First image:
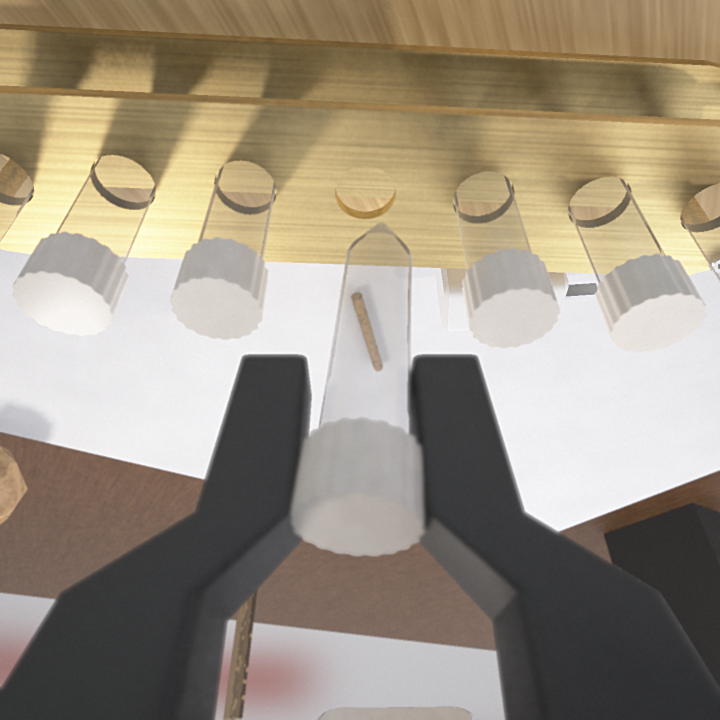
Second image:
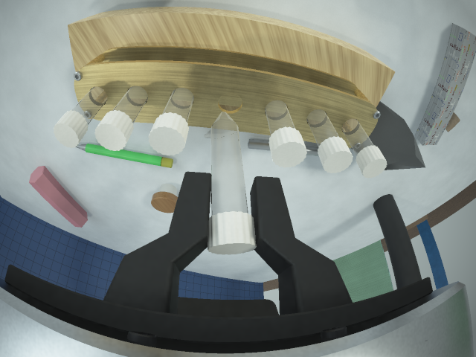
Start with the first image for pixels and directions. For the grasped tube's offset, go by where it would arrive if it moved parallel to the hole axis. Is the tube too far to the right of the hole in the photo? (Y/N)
Y
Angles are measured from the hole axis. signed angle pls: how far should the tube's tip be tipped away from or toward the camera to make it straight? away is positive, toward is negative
-6°
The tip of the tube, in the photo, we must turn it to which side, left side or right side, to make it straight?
left
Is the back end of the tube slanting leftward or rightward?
It slants leftward.
